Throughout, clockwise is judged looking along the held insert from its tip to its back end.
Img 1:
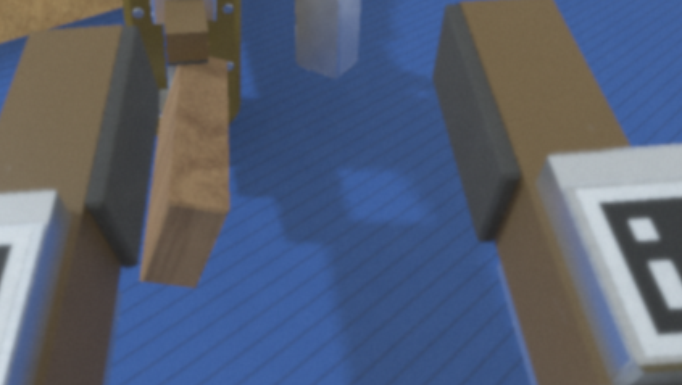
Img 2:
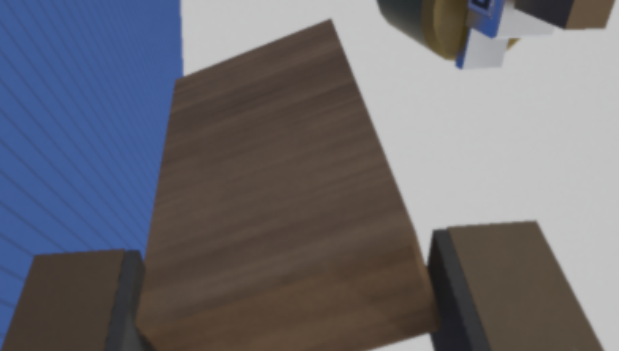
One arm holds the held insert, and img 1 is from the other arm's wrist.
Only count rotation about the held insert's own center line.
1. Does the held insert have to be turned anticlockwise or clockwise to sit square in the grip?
Anticlockwise
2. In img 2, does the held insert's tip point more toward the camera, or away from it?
Away
